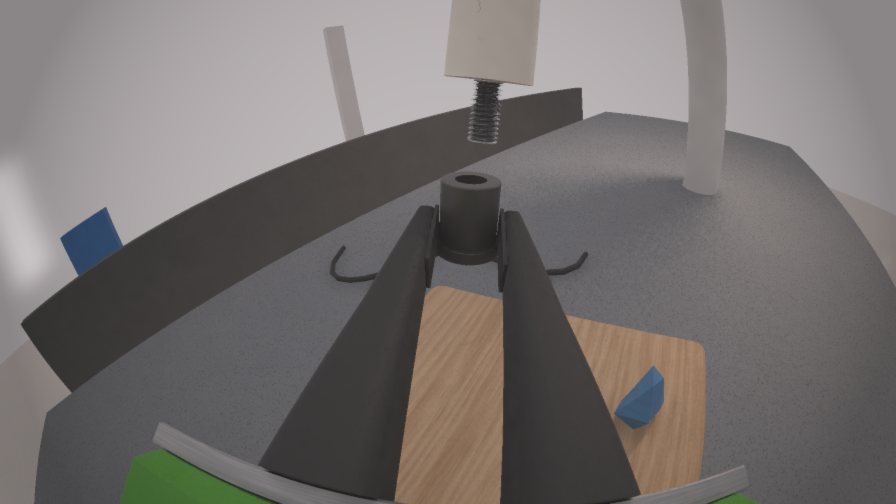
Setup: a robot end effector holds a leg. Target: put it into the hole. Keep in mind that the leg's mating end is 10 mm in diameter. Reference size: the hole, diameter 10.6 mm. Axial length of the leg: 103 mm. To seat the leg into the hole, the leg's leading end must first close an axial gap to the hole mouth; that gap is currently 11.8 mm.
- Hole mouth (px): (471, 179)
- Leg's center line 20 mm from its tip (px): (488, 81)
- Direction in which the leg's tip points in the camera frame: [-0.08, 0.87, 0.49]
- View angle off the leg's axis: 80°
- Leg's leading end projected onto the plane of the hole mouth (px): (479, 175)

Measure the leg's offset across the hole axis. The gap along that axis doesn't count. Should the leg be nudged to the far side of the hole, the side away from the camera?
No

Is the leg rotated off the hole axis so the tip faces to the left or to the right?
Left

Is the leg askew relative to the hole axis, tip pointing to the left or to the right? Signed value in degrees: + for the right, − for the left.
-3
